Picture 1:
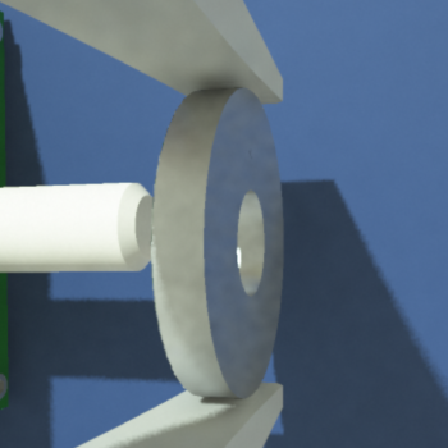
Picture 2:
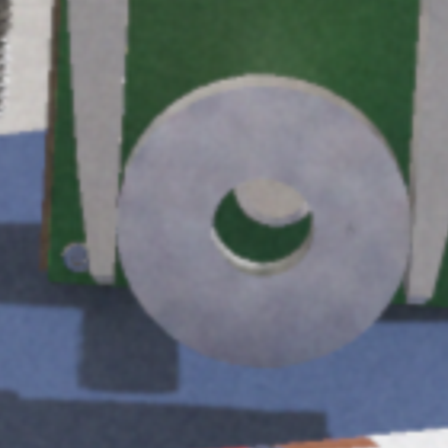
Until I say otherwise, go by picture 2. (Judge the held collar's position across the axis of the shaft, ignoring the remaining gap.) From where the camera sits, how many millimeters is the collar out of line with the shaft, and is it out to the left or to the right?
3 mm, to the left
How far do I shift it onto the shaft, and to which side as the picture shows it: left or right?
3 mm to the right
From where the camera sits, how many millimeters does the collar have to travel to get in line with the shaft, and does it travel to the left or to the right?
3 mm, to the right
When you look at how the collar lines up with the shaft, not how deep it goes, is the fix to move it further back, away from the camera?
No
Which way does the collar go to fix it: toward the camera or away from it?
Toward the camera, 2 mm.
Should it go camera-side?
Yes.
